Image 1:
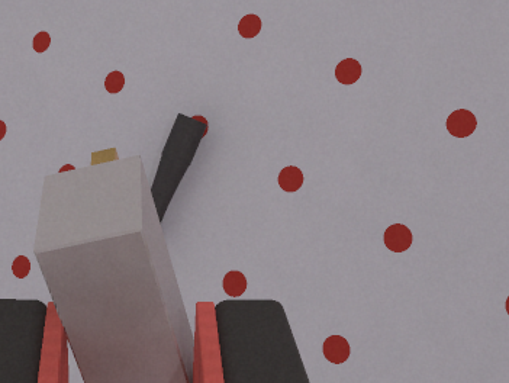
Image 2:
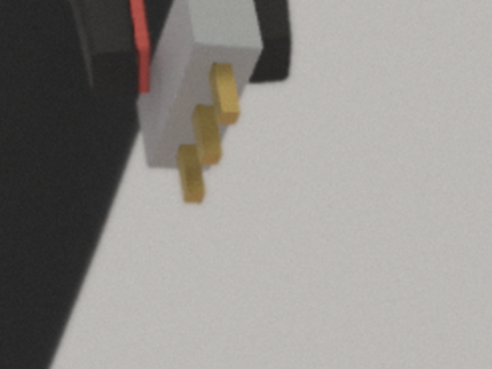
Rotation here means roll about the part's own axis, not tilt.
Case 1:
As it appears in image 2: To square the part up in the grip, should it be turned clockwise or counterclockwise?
counterclockwise
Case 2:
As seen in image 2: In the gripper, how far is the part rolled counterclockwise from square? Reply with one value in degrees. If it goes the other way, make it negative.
-14.5
